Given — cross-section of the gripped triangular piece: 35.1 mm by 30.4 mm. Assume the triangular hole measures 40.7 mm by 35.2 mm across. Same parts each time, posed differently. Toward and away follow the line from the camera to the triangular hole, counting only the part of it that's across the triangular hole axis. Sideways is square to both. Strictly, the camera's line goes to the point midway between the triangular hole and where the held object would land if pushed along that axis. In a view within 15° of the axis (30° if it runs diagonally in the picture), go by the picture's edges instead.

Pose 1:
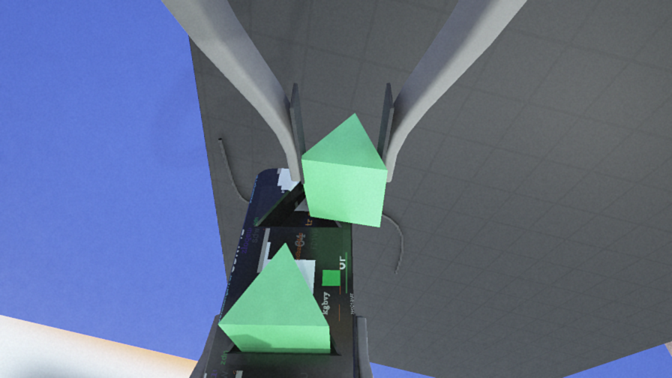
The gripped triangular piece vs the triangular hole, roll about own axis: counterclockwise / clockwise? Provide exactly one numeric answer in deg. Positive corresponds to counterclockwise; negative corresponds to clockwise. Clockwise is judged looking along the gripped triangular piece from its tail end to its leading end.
-11

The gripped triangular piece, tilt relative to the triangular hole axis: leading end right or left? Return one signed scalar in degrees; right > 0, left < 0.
+3

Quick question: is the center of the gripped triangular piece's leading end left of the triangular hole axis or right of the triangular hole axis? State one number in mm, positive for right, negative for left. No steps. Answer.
+24.9

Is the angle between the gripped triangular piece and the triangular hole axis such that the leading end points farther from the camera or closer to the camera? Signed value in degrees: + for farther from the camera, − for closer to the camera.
+5
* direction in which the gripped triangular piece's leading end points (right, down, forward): [0.05, 0.58, 0.81]

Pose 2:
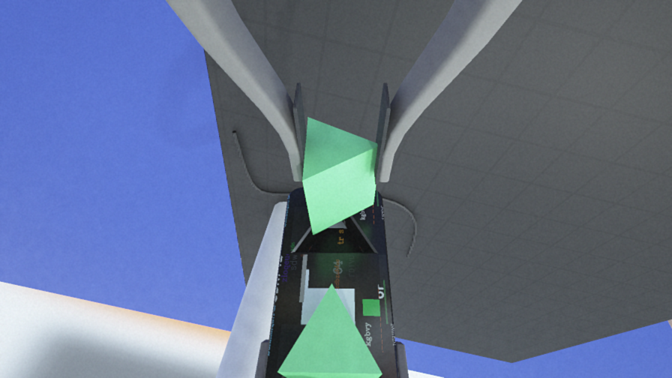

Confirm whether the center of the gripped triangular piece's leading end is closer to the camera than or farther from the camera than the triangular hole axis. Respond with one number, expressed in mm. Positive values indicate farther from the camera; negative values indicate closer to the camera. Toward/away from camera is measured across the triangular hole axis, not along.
+9.4

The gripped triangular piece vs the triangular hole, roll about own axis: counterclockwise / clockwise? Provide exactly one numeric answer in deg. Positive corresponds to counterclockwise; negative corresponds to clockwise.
+31

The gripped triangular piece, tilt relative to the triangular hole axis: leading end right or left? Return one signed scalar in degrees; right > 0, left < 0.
+1

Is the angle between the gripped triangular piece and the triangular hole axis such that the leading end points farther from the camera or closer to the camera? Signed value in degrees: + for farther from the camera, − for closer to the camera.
0
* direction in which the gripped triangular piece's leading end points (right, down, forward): [0.03, 0.58, 0.82]

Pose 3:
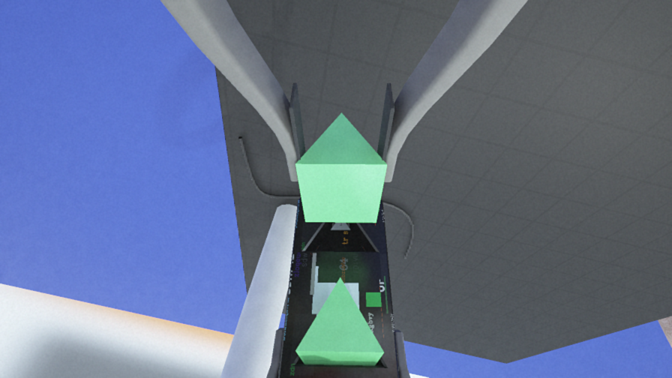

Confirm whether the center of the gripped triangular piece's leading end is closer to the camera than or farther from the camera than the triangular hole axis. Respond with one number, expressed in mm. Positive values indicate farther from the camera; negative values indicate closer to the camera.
0.0

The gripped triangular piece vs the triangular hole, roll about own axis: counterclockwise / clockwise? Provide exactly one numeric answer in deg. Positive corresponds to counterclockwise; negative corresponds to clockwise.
0

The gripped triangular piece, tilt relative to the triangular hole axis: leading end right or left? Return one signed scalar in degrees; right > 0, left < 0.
0

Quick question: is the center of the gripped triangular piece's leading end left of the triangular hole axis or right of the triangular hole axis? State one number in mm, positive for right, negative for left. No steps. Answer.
0.0

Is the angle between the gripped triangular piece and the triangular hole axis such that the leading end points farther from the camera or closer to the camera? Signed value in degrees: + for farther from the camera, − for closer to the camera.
0
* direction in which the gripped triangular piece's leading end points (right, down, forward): [0.01, 0.59, 0.81]

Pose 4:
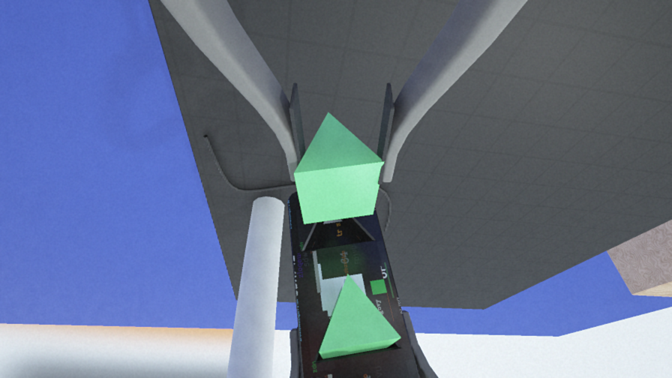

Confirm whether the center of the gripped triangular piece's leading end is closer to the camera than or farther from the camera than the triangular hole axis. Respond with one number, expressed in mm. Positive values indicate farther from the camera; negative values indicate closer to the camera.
-0.1

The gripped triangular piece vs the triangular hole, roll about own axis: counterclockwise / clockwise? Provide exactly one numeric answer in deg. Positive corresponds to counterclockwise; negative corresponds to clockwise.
0

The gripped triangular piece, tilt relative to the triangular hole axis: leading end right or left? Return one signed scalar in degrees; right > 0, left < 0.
0

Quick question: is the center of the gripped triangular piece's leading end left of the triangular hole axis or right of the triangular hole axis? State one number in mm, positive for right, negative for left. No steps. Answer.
0.0

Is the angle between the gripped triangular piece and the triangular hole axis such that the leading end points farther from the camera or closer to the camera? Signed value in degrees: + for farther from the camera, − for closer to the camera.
0
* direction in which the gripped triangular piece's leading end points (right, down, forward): [0.00, 0.53, 0.85]

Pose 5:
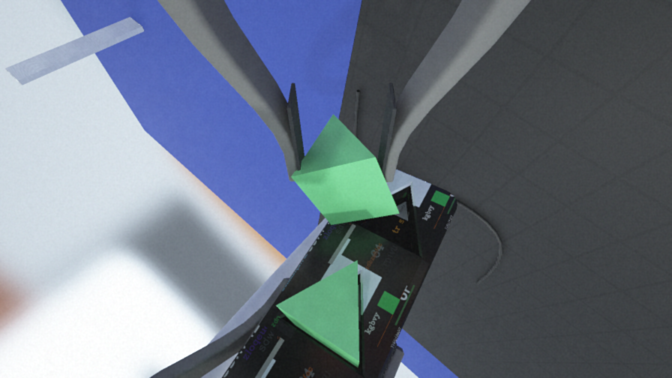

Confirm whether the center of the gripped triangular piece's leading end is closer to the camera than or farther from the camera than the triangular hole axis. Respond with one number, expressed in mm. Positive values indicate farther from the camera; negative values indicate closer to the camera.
+3.3

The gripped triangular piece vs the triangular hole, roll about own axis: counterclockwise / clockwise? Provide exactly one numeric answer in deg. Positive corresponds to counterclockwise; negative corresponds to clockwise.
+30

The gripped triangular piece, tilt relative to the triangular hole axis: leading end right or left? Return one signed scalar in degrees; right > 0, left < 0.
+19

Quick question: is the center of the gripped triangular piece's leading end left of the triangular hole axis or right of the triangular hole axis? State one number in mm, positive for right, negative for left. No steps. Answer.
-15.4
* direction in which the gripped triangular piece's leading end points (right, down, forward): [0.37, 0.53, 0.76]

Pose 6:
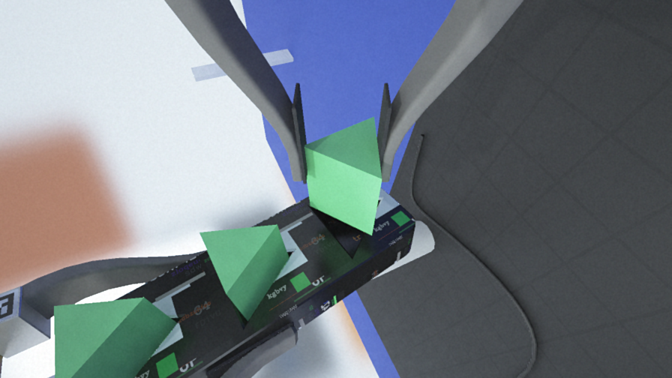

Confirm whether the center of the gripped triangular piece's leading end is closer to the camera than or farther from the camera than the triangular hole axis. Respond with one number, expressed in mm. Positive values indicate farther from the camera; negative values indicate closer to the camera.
-0.1

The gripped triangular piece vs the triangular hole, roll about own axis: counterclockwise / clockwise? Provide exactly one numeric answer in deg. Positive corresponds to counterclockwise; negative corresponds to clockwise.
+26

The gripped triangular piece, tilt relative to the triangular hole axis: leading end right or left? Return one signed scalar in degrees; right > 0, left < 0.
-3

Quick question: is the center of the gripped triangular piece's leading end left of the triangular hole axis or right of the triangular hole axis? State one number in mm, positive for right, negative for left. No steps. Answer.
+1.6

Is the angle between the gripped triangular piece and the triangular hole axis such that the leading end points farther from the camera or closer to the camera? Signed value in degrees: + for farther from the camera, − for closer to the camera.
+6
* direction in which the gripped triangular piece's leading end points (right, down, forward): [0.01, 0.59, 0.81]

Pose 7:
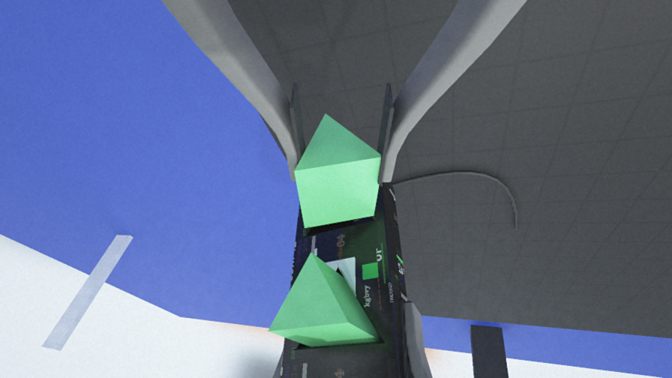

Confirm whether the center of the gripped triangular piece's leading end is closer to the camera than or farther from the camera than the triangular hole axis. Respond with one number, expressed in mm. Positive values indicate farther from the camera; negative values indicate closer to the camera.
-7.0

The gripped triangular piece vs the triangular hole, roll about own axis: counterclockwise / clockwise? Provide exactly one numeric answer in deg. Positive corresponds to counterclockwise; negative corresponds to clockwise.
+13

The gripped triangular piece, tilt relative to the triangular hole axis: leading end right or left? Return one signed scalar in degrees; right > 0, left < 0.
-21

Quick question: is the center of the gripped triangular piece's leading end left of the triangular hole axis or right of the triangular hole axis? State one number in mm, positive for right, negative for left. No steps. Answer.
+0.4

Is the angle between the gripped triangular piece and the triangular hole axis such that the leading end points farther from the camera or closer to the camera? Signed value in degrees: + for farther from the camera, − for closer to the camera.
+16
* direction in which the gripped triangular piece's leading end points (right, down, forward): [0.01, 0.59, 0.81]

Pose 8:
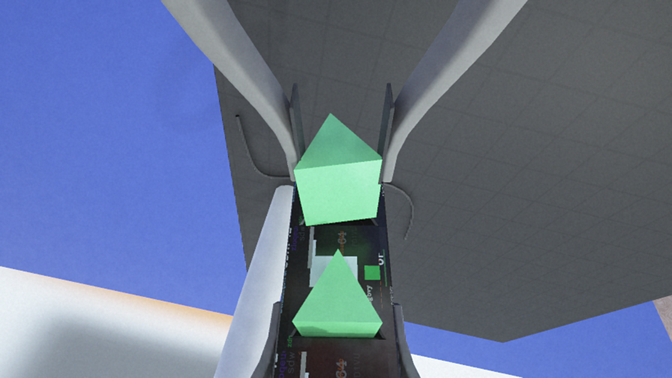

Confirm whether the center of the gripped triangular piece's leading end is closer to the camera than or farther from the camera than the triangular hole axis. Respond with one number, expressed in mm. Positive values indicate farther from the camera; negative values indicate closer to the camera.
-8.8

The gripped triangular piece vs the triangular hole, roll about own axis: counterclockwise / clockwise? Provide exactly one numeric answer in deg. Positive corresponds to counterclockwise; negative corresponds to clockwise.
+8

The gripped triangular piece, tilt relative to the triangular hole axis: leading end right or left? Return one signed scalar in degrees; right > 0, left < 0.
+1

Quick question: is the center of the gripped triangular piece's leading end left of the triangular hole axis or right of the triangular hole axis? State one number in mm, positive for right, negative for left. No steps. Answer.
-0.2

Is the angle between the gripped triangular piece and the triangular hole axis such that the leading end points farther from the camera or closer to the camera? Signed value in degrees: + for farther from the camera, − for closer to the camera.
-2
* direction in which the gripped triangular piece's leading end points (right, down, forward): [0.03, 0.58, 0.82]
